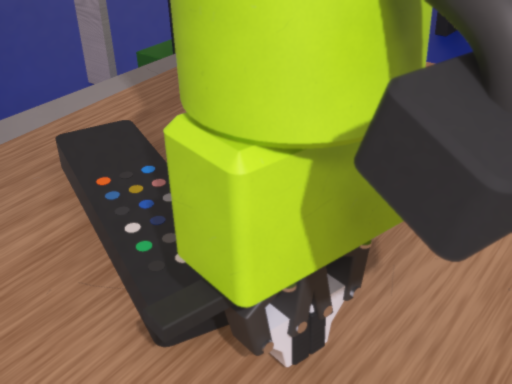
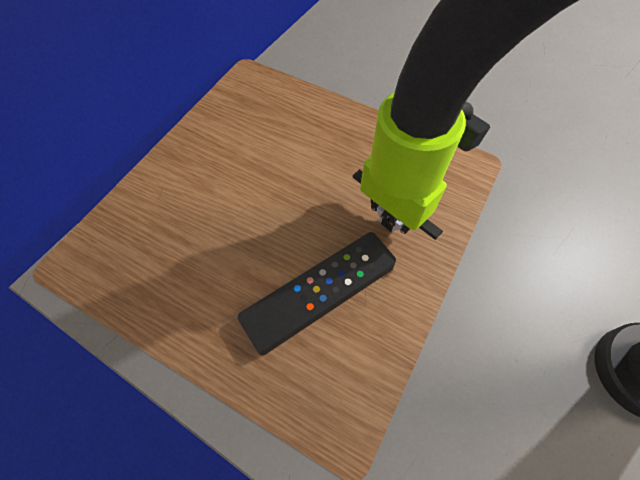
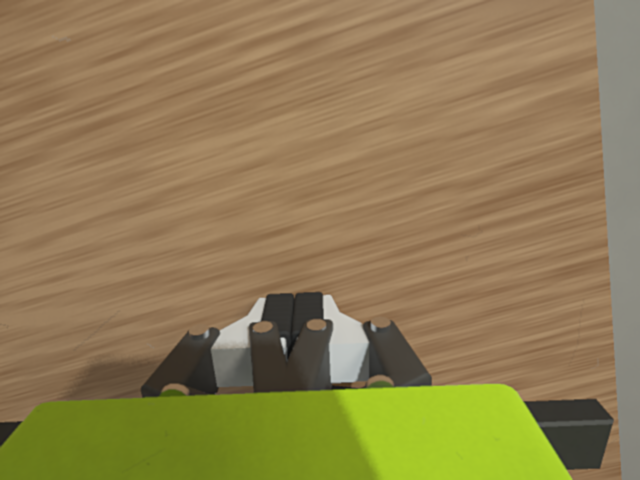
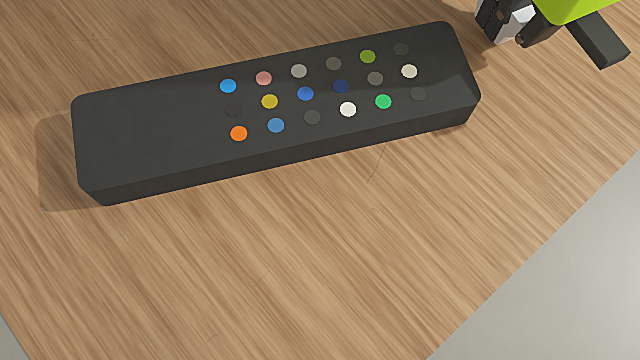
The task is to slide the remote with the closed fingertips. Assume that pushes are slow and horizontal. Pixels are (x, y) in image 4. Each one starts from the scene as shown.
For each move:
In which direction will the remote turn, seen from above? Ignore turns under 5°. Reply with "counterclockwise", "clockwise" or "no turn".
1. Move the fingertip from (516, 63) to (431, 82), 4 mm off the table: no turn
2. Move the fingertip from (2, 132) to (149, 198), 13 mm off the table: counterclockwise
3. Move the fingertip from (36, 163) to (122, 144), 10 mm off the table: no turn
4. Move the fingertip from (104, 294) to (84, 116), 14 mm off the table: clockwise
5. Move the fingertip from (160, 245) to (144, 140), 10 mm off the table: clockwise
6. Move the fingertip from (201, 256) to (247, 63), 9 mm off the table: clockwise
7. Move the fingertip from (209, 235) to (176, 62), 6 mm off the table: clockwise
